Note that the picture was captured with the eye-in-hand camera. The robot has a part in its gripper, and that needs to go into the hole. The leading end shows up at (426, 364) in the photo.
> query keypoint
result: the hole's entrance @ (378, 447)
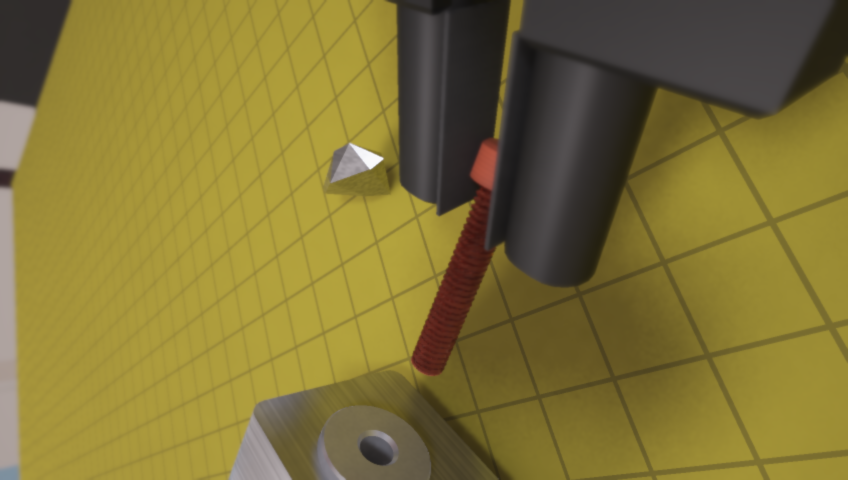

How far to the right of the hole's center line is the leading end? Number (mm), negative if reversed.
1.2
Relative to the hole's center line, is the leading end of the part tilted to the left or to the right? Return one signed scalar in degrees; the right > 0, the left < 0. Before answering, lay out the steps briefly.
Leading end at (426, 364)
20 mm back along its center line: (468, 264)
If it were straight, that would be at (476, 264)
The difference has a component of 7.1 px to the left
At about 6.52 px/mm, that's 7.1 / 6.52 = 1.1 mm
Its tail end leans asin(1.1 / 20) = 3° that way, so its leading end points to the right
=> 3
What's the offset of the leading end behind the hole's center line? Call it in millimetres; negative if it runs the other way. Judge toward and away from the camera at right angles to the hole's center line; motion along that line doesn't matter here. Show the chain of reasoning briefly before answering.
Leading end at (426, 364), hole at (378, 447)
Gap along the axis ≈ 17.1 mm
Pushed straight in, it lands at (390, 438)
Its miss has a component of 13.0 px away from the viewer
Scale that way ≈ 4.0 px/mm
Offset = 13.0 / 4.0 = 3.2 mm
=> 3.2
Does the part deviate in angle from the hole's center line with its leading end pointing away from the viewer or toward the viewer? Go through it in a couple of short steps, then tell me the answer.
Leading end at (426, 364)
20 mm back along its center line: (468, 264)
If it were straight, that would be at (476, 264)
The difference has a component of 3.7 px toward the viewer
At about 2.01 px/mm, that's 3.7 / 2.01 = 1.8 mm
Its tail end leans asin(1.8 / 20) = 5° that way, so its leading end points away from the viewer
=> Away
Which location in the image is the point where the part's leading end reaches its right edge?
(442, 371)
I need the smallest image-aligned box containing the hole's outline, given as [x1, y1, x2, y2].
[361, 432, 395, 462]
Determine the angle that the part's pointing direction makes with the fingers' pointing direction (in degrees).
23°
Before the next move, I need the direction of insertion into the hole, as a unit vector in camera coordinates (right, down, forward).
[-0.38, 0.87, 0.31]
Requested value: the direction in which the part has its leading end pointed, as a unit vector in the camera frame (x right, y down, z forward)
[-0.31, 0.87, 0.39]
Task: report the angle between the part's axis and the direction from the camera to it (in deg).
53°
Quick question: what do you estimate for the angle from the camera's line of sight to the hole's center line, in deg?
48°
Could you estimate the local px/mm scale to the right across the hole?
5.8
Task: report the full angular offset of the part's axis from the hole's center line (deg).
6°
